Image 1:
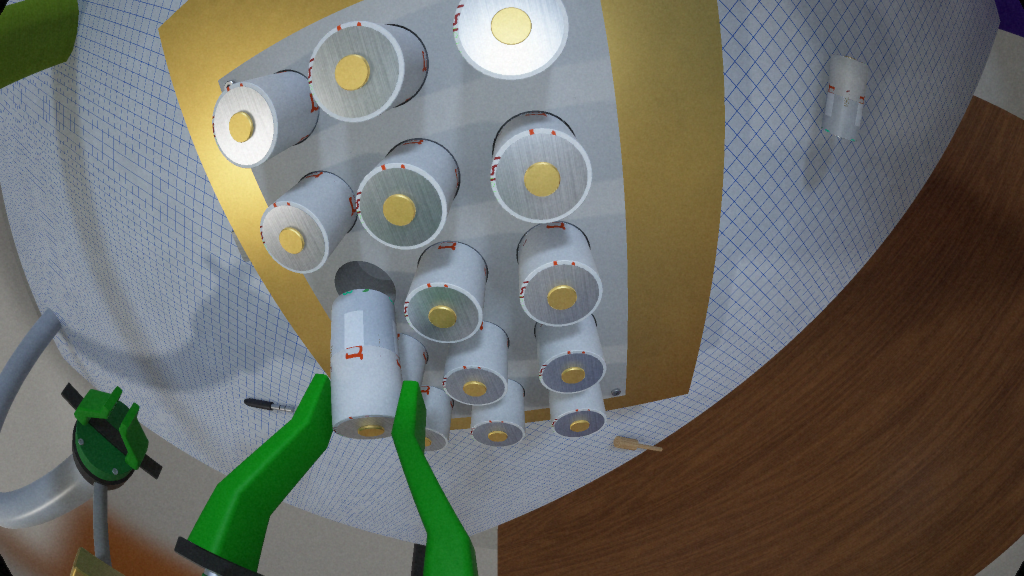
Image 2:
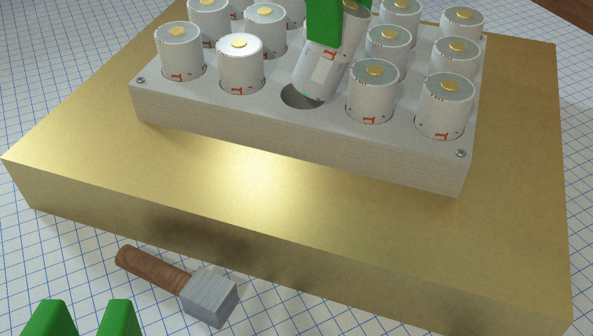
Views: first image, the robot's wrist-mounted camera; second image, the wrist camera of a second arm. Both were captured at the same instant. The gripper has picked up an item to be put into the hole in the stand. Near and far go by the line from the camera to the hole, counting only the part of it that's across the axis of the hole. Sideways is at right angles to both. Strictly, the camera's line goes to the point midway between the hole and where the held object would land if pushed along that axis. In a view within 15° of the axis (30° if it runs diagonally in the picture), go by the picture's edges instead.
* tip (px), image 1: [363, 308]
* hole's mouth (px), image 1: [364, 288]
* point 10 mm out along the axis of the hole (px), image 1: [356, 304]
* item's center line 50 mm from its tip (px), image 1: [370, 429]
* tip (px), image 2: [312, 87]
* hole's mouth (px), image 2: [304, 94]
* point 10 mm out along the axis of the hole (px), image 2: [304, 80]
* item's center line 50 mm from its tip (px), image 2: [349, 5]
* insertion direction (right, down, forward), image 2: [-0.02, 0.70, 0.71]
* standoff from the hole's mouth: 6.9 mm
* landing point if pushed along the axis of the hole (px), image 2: [311, 97]
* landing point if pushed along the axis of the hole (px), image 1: [368, 298]
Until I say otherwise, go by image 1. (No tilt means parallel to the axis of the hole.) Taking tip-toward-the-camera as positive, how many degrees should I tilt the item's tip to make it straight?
-4 degrees
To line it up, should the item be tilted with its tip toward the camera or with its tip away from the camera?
Tilt it 4° with its tip away from the camera.
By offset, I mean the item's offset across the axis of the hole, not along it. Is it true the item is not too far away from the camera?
No
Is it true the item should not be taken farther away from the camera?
Yes
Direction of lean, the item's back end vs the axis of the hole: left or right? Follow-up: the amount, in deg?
right, 21 deg
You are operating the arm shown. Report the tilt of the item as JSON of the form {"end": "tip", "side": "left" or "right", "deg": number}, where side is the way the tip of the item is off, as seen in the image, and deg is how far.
{"end": "tip", "side": "left", "deg": 21}
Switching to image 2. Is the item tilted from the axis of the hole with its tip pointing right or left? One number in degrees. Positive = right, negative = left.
-20
